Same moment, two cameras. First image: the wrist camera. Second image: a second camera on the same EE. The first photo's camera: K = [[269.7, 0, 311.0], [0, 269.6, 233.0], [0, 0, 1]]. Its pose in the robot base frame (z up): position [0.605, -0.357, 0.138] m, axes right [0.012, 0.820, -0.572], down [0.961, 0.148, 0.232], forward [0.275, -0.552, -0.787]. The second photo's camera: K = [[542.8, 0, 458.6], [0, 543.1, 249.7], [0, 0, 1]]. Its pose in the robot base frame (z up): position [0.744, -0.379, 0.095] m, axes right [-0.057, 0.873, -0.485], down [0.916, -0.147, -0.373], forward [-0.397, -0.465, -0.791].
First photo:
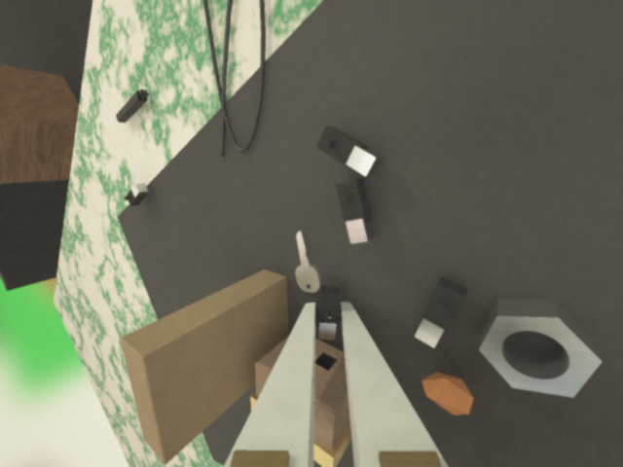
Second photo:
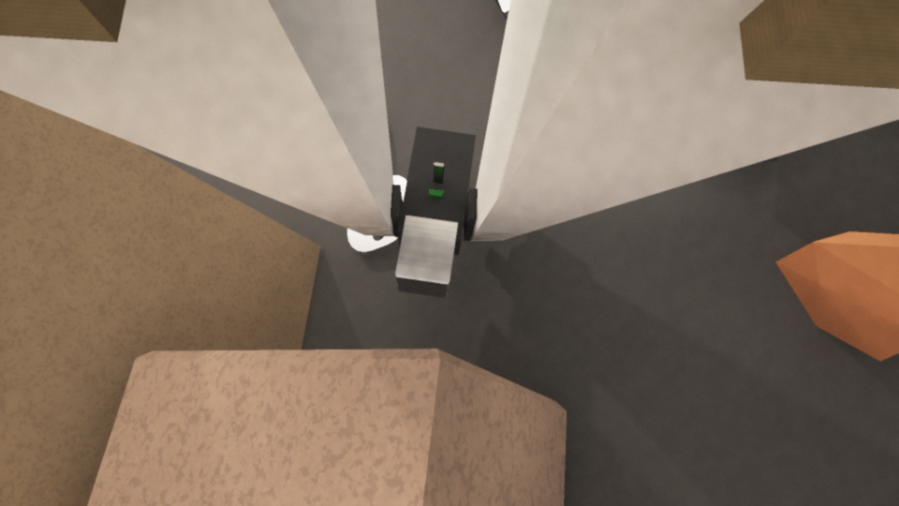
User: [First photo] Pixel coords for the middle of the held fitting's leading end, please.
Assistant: [326, 334]
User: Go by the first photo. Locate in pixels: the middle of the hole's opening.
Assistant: [325, 361]
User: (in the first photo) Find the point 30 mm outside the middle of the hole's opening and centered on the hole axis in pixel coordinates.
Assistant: [328, 320]
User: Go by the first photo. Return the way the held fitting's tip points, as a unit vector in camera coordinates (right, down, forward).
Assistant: [-0.06, 0.95, 0.32]
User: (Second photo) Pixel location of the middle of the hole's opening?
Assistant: [410, 383]
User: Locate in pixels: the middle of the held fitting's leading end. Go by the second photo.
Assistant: [422, 288]
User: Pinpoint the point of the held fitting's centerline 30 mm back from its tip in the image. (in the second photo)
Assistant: [444, 149]
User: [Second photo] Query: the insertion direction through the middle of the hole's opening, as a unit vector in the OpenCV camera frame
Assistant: [-0.11, 0.92, -0.37]
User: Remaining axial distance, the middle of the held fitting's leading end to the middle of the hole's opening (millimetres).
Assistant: 17.9 mm
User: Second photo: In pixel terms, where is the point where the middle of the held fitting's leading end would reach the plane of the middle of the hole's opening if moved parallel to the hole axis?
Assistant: [408, 385]
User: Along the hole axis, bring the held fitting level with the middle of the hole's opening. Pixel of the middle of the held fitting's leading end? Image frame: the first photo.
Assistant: [325, 357]
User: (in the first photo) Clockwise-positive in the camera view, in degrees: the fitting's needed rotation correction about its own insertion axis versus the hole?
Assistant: 33°
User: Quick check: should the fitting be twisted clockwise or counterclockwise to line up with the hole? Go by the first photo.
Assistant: clockwise
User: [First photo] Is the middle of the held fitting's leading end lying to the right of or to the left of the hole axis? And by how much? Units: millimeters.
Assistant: Left, 0.5 mm
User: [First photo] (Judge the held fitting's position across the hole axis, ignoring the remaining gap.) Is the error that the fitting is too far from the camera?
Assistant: Yes
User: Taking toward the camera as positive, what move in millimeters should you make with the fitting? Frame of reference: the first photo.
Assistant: 2.7 mm
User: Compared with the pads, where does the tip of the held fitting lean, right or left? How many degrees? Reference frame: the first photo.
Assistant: Left, 6°
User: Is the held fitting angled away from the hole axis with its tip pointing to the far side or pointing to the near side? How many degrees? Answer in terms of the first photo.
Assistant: Far side, 1°
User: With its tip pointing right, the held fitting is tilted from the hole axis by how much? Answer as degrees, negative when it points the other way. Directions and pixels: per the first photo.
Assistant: -1
